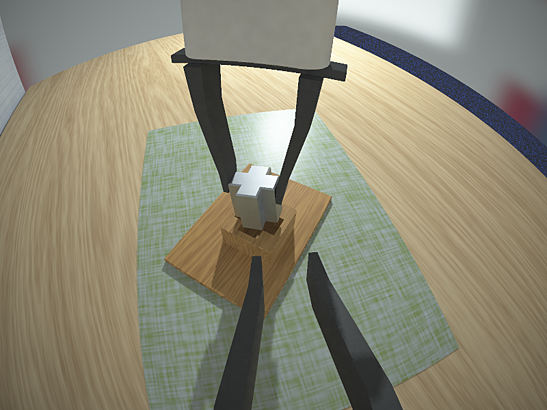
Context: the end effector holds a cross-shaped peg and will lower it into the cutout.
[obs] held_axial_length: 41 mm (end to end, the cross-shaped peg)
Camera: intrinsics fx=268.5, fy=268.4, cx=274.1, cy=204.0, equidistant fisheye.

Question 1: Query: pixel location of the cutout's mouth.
[259, 218]
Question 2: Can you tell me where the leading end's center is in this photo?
[259, 213]
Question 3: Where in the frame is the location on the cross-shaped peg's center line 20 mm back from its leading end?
[256, 197]
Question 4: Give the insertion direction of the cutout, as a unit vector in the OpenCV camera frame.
[-0.04, 0.65, 0.76]
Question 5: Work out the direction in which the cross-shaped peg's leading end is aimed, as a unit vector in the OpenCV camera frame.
[0.07, 0.71, 0.70]
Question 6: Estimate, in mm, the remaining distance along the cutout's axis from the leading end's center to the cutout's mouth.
5 mm
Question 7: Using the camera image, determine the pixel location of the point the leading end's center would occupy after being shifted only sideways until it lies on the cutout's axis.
[259, 215]
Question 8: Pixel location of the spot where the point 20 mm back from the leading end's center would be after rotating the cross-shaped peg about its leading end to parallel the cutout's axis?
[259, 199]
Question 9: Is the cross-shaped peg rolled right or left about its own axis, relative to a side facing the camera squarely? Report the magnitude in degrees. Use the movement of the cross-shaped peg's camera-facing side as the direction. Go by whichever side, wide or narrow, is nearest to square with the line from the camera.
Left, 24°
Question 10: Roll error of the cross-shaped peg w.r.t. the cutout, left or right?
Right
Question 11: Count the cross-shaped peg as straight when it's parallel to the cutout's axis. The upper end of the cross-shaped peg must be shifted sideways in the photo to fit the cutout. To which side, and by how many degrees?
Right, 6°
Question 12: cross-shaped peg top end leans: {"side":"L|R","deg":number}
{"side":"L","deg":6}
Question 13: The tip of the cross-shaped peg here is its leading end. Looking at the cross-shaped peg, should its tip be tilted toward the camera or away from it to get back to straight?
away
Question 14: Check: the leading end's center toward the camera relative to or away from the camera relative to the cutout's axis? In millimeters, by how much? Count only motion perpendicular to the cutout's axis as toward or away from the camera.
Away, 2 mm
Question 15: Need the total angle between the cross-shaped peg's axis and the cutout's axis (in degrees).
9°
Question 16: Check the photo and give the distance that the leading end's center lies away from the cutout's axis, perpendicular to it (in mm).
2 mm
